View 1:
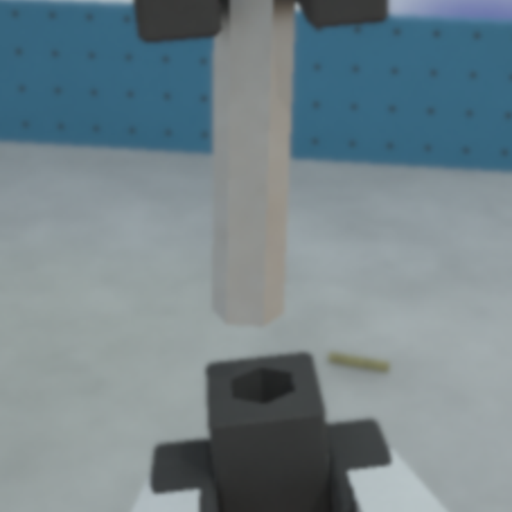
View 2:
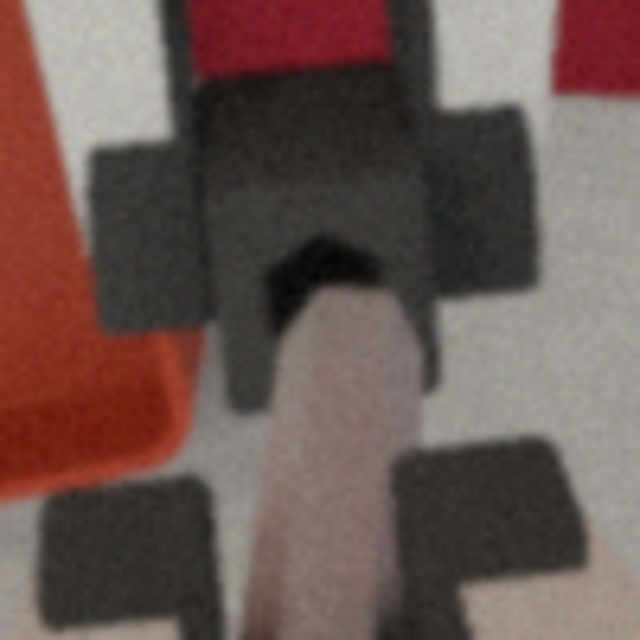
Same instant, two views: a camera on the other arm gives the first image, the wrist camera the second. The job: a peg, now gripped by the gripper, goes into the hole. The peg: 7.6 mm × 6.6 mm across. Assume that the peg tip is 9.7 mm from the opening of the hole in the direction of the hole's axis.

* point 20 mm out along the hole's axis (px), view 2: [353, 445]
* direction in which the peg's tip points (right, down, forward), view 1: [-0.04, 0.92, 0.39]
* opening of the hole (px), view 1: [262, 385]
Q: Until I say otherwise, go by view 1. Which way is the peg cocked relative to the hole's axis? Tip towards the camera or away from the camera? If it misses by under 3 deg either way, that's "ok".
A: ok
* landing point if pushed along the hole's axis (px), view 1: [255, 390]
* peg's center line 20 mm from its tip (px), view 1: [251, 128]
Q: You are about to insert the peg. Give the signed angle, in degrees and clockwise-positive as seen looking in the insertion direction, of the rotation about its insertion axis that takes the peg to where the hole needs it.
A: +22°
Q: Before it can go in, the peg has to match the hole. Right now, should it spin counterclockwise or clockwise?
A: clockwise
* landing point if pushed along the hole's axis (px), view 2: [339, 280]
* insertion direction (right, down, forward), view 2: [-0.10, -0.25, 0.96]
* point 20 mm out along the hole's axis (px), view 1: [246, 217]
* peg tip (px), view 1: [247, 311]
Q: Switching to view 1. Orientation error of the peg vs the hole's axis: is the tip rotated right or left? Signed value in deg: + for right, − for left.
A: -6
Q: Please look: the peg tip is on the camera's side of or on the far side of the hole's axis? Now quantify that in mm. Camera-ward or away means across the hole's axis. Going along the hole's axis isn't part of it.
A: 1.0 mm to the camera's side
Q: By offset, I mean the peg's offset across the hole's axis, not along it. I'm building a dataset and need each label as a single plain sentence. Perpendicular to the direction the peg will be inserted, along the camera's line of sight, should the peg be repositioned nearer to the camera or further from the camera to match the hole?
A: It should be repositioned further from the camera.
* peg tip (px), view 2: [352, 346]
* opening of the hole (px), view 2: [326, 297]
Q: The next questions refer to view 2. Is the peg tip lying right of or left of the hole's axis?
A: right
